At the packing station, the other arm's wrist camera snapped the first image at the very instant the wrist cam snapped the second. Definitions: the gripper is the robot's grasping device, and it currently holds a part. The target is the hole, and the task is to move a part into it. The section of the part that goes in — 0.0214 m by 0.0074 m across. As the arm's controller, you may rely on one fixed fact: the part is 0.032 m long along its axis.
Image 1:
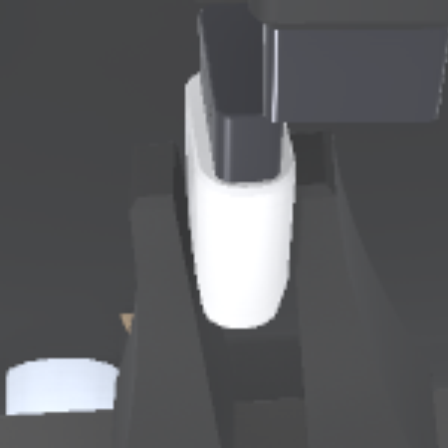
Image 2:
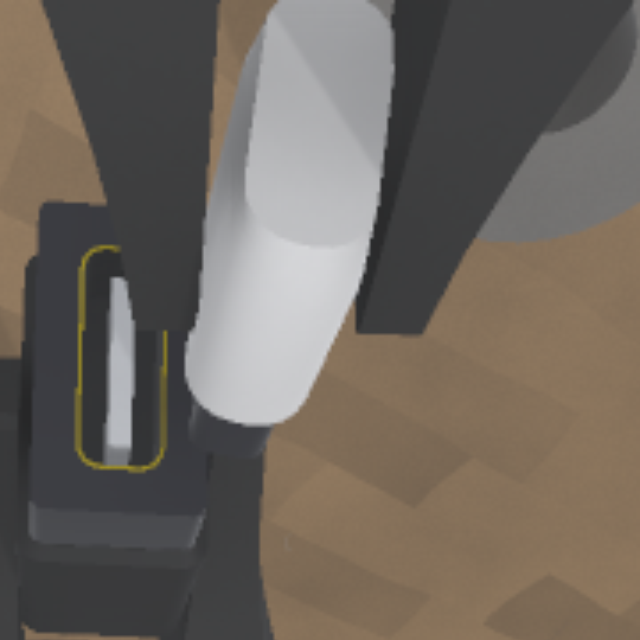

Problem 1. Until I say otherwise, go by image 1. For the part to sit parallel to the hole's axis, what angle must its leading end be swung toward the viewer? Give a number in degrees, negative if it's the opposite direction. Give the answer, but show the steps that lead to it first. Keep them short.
Leading end at (240, 56)
30 mm back along its center line: (235, 259)
If it were straight, that would be at (242, 268)
The difference has a component of 8.0 px away from the viewer
At about 4.98 px/mm, that's 8.0 / 4.98 = 1.6 mm
Its back end leans asin(1.6 / 30) = 3° that way, so its leading end points toward the viewer
Final answer: -3
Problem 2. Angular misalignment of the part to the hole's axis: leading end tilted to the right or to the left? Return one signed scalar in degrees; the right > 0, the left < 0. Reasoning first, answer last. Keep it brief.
Leading end at (240, 56)
30 mm back along its center line: (235, 259)
If it were straight, that would be at (242, 268)
The difference has a component of 7.6 px to the left
At about 7.6 px/mm, that's 7.6 / 7.6 = 1.0 mm
Its back end leans asin(1.0 / 30) = 2° that way, so its leading end points to the right
Final answer: 2
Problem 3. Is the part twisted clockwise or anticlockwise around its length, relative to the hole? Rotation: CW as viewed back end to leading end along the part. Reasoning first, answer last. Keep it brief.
Across its leading end, its midline runs from (206, 57) to (273, 54)
Matched to the hole, that would run from (206, 55) to (273, 57)
So it's rolled about 7° clockwise
Final answer: clockwise
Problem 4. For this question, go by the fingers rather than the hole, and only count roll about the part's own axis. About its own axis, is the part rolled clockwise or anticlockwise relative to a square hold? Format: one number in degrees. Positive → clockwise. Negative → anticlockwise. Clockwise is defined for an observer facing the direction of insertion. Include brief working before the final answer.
Across its leading end, its midline runs from (206, 57) to (273, 54)
Square in the fingers, that would run from (206, 55) to (273, 57)
So it's rolled about 7° clockwise
Final answer: 7
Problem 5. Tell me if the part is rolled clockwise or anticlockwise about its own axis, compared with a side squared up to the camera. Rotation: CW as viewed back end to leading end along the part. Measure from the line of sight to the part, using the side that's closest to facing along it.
clockwise
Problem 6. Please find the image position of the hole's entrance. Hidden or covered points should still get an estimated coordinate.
(343, 40)
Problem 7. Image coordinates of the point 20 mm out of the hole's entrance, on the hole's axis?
(332, 193)
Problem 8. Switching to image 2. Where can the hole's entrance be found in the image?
(122, 357)
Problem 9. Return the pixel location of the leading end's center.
(238, 354)
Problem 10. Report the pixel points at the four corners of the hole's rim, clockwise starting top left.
(84, 248), (165, 253), (160, 468), (78, 463)
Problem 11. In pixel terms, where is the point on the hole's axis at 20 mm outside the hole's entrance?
(138, 238)
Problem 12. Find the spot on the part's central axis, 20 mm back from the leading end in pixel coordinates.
(284, 222)
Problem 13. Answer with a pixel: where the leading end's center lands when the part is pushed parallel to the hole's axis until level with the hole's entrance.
(235, 363)
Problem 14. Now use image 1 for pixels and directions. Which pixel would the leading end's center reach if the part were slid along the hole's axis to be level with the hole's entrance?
(240, 40)
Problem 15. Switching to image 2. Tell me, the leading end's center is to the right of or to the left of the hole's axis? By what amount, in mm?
10.9 mm right
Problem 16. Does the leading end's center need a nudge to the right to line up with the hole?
no
